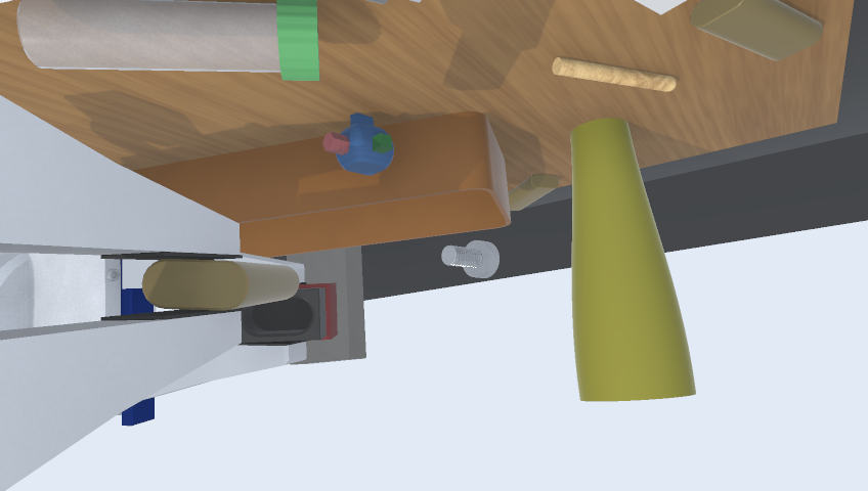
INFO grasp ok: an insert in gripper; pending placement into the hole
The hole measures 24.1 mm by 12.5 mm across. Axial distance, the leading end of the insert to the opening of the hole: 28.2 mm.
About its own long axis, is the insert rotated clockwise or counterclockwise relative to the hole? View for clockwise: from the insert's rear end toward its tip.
Clockwise
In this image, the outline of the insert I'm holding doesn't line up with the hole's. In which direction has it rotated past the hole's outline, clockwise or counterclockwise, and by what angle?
Clockwise, 4°.
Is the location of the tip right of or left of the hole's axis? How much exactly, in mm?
2.0 mm right
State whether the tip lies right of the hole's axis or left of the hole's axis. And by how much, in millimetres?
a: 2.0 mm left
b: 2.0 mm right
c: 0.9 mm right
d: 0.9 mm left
b
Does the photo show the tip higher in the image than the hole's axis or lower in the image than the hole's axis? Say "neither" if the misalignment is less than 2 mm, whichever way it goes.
Higher
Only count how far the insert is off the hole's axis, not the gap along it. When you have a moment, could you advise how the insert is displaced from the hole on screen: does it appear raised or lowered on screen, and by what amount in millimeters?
Raised, 12.0 mm
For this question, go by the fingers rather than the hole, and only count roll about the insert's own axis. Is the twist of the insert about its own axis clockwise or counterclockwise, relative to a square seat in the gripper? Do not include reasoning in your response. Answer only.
Clockwise
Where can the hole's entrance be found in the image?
[277, 315]
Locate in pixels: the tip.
[262, 281]
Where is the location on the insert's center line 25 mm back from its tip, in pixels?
[238, 282]
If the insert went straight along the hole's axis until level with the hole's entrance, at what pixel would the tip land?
[283, 281]
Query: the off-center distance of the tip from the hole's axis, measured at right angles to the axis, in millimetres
12.2
